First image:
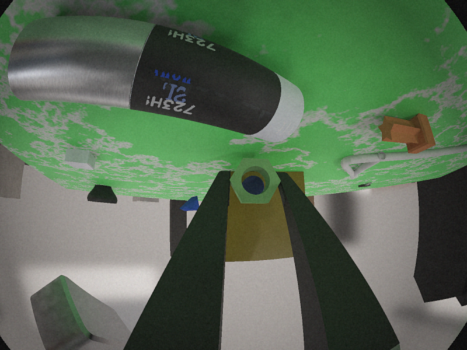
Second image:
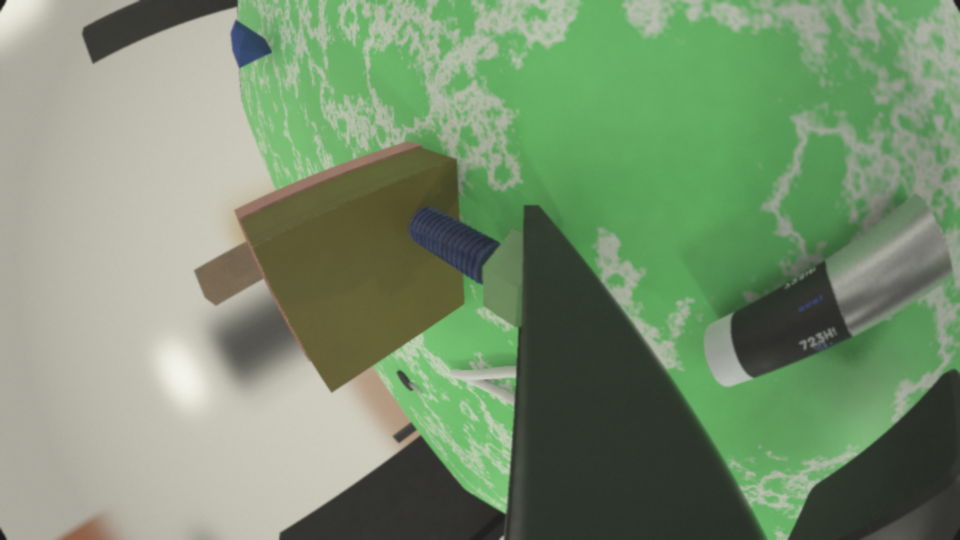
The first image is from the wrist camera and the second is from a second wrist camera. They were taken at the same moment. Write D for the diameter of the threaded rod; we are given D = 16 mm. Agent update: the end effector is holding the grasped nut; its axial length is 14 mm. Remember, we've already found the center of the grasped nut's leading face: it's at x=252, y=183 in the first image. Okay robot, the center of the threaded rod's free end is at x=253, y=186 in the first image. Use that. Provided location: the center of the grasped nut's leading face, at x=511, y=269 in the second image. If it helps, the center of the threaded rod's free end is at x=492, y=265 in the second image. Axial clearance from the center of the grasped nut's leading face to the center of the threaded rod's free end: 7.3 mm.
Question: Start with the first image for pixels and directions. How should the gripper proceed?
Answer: Tilt the grasped nut's rear end 2.3° to the right, pivoting on its leading end. Shift the grasped nut 1.8 mm to the right and 1.0 mm toward the bottom of the picture. Then slide it straight on.
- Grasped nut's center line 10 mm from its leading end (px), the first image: x=254, y=181
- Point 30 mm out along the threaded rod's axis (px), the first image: x=263, y=178
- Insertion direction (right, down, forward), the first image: [-0.03, 0.19, 0.98]
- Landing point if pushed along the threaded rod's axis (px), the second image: x=494, y=259
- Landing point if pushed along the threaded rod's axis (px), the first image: x=250, y=185
